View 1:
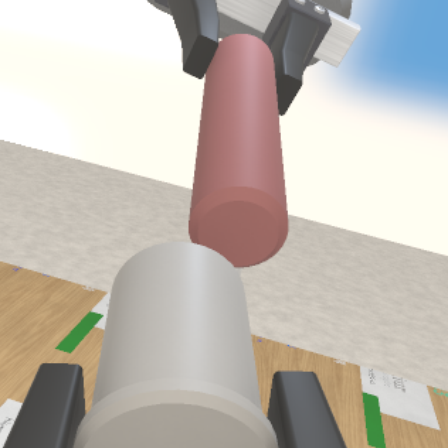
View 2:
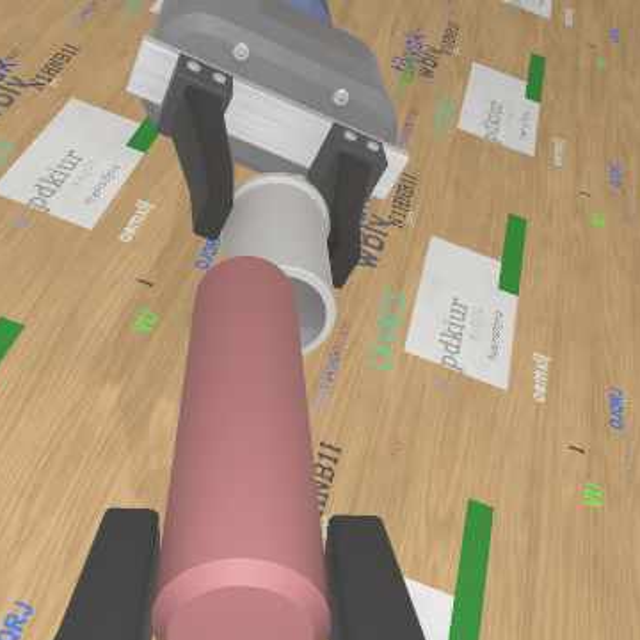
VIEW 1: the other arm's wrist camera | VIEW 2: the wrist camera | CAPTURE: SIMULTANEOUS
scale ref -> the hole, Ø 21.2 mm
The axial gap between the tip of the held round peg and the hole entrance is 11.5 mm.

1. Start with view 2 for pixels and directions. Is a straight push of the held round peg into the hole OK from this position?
Not yet. Tilt the held round peg's rear end 8.7° away from the viewer, pivoting on its tip. Shift the held round peg 6.9 mm to the right and 12.5 mm away from the viewer. Then slide it straight in.
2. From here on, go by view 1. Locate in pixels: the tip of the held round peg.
(237, 234)
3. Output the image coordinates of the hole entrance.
(177, 299)
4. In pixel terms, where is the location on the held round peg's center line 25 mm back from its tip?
(238, 170)
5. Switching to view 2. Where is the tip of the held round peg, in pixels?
(245, 299)
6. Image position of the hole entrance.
(278, 316)
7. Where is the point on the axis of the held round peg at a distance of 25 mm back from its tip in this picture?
(244, 360)
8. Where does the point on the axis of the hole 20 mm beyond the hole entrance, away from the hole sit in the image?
(281, 373)
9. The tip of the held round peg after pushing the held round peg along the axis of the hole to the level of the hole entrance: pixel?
(245, 268)
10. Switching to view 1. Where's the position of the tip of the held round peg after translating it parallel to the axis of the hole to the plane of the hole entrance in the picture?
(242, 264)
